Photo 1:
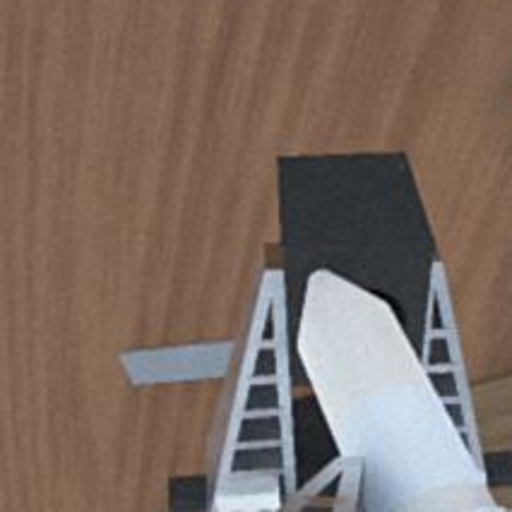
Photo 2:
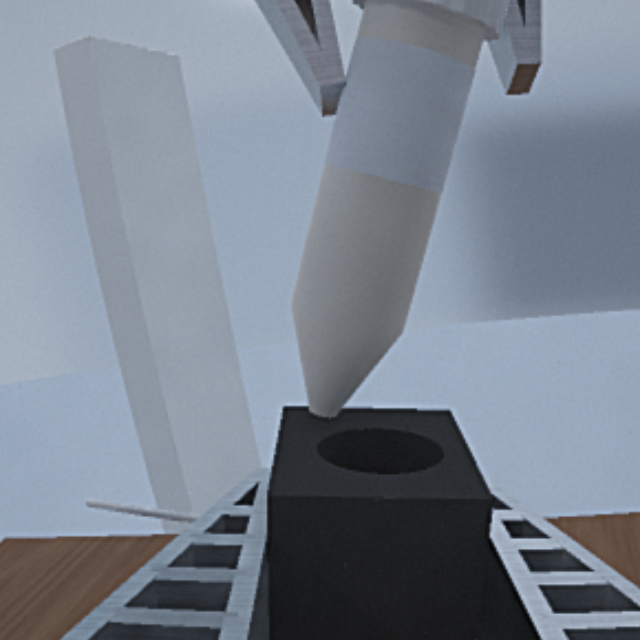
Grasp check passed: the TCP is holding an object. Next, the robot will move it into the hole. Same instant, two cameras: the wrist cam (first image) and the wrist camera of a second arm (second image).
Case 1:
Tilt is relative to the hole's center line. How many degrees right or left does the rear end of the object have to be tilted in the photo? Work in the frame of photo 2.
12° left.

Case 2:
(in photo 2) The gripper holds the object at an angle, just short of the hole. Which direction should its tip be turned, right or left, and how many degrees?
Right, 12 degrees

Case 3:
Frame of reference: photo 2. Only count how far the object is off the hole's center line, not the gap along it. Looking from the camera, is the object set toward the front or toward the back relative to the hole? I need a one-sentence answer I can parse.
It is set toward the back.

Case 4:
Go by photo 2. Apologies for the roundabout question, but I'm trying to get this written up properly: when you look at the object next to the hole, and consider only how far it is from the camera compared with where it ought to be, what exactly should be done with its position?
Move it closer to the camera

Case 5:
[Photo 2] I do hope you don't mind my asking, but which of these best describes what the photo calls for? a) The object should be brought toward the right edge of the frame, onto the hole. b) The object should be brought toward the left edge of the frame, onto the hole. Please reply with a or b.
a

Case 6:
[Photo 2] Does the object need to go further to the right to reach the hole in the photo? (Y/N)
Y

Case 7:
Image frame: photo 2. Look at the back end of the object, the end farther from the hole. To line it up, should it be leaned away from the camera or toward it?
Away
